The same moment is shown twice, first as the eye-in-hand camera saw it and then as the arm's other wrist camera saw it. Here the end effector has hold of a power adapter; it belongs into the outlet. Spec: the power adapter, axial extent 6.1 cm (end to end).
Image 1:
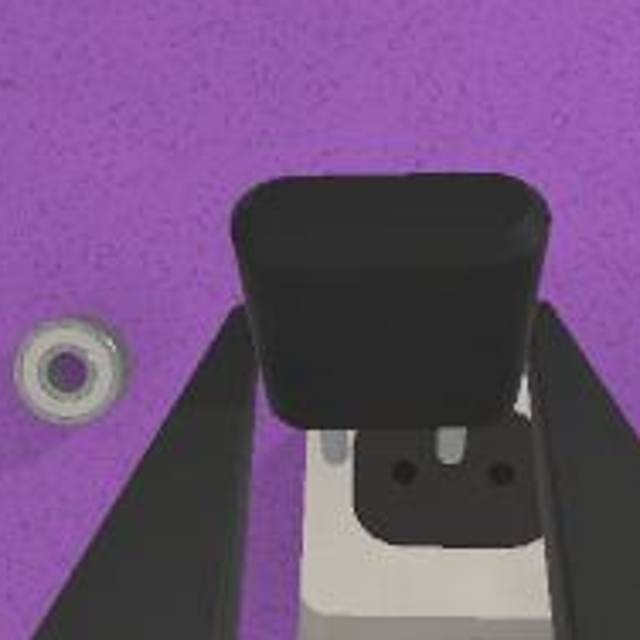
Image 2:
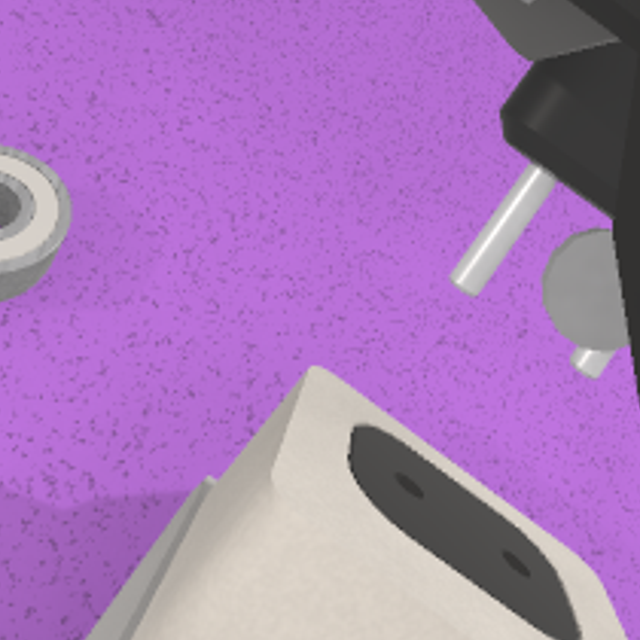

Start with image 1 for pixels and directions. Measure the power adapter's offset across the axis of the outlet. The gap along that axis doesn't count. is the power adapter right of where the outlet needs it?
no

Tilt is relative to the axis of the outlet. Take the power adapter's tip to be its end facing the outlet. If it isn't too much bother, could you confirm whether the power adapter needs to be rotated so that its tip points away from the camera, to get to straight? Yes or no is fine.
No

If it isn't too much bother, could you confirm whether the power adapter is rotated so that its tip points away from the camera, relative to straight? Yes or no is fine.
Yes

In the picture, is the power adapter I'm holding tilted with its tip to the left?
No

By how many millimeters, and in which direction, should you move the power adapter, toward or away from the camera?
13.2 mm away from the camera
